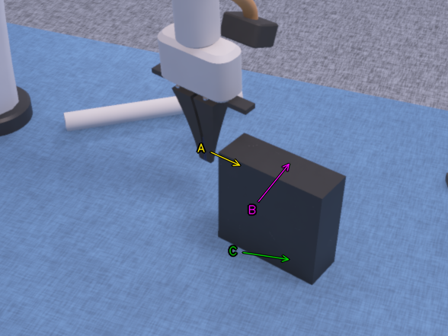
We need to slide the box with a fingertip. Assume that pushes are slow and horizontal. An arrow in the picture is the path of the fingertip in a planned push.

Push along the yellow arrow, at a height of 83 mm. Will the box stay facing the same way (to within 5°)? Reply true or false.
true
